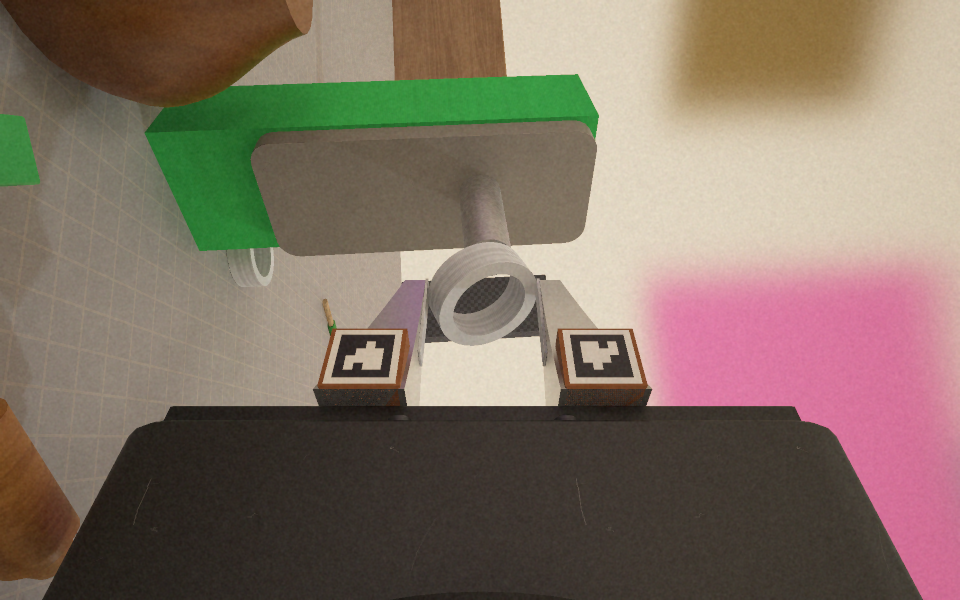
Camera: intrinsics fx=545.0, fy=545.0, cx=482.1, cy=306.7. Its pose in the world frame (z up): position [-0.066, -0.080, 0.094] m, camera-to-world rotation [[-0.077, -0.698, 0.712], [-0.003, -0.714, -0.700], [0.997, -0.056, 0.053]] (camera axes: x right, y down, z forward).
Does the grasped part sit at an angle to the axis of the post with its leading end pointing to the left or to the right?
left

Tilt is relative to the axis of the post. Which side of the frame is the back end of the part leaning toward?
Right

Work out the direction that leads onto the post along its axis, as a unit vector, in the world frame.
[1.00, 0.00, 0.00]

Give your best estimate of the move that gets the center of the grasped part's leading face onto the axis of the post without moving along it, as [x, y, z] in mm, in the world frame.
[0.0, 4.4, 4.3]

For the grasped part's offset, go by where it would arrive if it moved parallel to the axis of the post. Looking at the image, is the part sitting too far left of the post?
Yes

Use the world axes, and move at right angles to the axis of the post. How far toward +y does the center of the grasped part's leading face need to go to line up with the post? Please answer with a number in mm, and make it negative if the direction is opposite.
4.4

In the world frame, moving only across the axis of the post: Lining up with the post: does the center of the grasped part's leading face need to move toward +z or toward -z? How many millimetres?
+z, 4.3 mm

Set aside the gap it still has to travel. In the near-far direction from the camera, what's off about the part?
It's too far from the camera.

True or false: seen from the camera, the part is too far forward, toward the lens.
False
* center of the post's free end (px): (488, 258)
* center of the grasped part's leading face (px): (475, 284)
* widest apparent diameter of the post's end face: 48 px
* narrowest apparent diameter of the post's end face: 37 px
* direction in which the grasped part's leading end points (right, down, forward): [-0.40, -0.63, 0.67]
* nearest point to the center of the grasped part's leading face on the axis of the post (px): (490, 272)
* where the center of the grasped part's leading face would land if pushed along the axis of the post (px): (474, 270)
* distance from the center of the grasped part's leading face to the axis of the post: 6.1 mm
